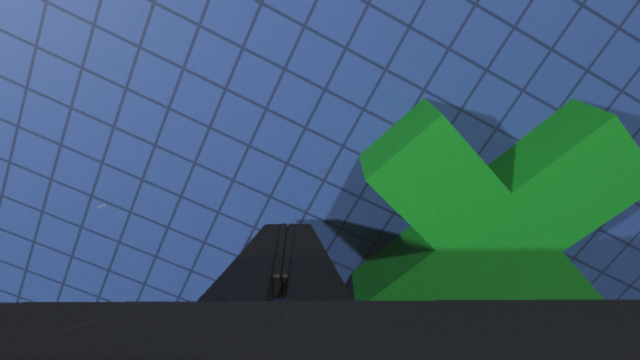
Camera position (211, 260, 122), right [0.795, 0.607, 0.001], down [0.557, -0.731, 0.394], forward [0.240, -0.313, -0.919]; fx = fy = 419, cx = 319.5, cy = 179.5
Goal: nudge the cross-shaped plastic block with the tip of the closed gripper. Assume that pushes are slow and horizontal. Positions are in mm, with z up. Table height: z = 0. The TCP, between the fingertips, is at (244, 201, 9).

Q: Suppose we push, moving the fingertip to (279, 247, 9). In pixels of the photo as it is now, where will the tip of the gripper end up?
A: (475, 187)

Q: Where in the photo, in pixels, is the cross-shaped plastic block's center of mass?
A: (486, 233)

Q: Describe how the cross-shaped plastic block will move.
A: It slides, and turns clockwise by about 30° (seen from above).
